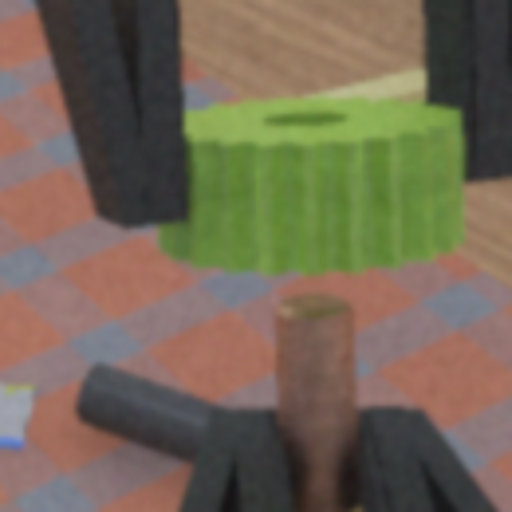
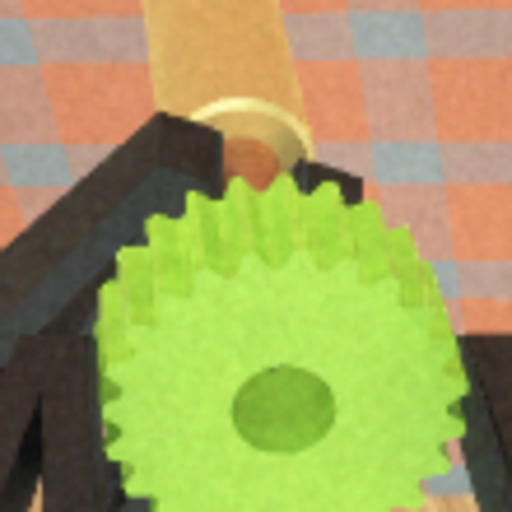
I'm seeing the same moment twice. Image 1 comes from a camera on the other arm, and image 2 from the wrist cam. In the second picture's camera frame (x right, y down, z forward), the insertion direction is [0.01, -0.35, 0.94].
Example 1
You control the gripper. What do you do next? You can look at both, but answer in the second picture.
It's lined up and straight, so slide it straight on.
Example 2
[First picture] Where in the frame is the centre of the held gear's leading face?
[310, 241]
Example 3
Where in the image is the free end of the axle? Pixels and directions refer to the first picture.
[313, 301]
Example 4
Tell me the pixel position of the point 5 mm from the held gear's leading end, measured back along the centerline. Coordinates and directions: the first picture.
[308, 179]
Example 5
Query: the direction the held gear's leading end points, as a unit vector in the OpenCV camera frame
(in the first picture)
[0.05, 0.99, 0.10]
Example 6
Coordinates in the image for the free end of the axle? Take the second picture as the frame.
[261, 289]
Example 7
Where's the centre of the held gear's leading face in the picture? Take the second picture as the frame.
[268, 327]
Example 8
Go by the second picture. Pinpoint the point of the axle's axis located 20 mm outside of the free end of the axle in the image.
[292, 458]
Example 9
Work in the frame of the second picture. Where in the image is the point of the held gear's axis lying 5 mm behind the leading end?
[276, 368]
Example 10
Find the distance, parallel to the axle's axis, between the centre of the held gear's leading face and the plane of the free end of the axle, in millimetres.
4.9 mm
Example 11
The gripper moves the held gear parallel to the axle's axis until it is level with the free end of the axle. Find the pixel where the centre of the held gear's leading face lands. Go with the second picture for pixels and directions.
[261, 289]
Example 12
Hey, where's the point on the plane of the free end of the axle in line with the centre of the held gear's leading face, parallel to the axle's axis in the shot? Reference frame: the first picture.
[313, 301]
